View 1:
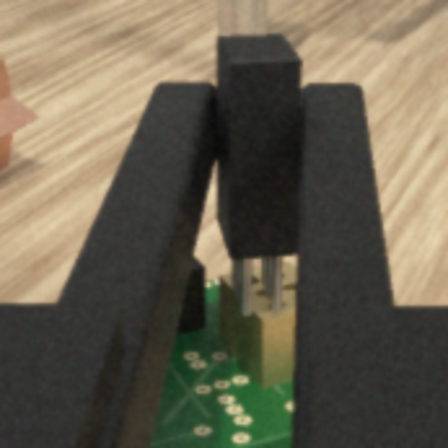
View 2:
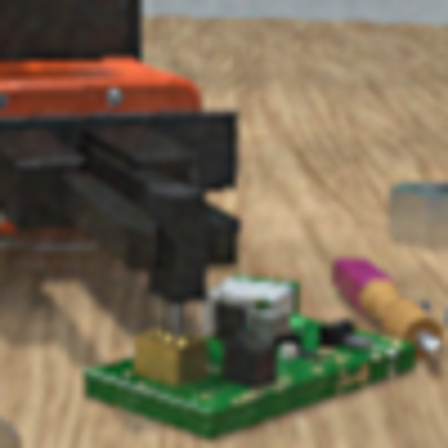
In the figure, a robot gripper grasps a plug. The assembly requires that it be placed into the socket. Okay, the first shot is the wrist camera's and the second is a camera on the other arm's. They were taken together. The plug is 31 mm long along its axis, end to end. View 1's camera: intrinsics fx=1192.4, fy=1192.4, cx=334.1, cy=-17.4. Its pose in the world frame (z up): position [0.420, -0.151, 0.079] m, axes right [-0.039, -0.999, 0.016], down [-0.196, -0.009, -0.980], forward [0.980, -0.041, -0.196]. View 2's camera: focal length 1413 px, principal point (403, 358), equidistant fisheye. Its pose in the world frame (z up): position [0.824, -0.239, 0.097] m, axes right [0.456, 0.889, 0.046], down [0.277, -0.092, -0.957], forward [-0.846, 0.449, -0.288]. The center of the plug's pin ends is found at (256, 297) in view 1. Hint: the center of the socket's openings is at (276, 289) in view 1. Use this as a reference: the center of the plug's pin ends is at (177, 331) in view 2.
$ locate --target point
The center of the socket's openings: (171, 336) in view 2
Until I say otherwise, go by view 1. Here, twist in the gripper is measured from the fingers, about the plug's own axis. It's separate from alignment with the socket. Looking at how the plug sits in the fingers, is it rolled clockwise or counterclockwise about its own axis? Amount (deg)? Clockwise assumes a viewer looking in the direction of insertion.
Counterclockwise, 11°
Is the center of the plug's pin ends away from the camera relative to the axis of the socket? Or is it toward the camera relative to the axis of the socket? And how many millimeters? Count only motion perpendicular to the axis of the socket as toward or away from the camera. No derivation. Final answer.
Toward, 2.6 mm
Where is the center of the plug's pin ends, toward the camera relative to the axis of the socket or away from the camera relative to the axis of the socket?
Toward
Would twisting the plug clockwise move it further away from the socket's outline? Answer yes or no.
Yes
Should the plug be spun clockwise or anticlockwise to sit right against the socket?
anticlockwise
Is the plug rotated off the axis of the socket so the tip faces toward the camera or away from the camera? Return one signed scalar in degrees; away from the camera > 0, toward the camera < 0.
0
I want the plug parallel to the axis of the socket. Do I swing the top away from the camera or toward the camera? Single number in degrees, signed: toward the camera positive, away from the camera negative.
0
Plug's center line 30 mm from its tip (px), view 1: (257, 50)
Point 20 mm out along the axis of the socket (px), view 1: (277, 129)
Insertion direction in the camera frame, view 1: [-0.02, 0.98, 0.20]
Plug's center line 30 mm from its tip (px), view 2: (178, 191)
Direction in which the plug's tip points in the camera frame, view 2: [-0.05, 0.96, 0.29]
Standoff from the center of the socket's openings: 0.1 mm
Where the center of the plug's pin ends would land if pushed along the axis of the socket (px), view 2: (177, 332)
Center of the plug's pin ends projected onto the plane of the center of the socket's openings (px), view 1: (256, 299)
